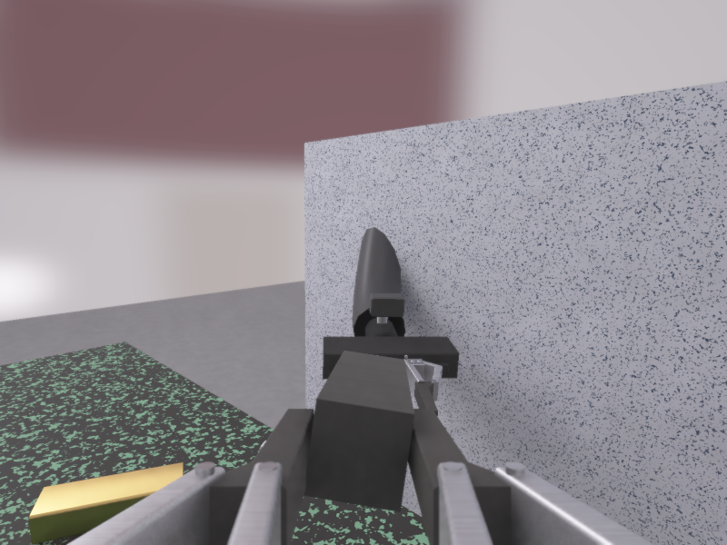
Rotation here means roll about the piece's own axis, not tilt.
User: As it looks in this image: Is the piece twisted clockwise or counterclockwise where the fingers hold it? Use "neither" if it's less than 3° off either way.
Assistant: clockwise
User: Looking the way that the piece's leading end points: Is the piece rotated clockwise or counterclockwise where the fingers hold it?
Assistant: clockwise
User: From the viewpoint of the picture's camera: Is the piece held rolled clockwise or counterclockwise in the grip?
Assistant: clockwise
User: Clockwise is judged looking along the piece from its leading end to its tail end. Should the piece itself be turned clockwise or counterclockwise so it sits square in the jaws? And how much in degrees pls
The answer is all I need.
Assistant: clockwise, 8°
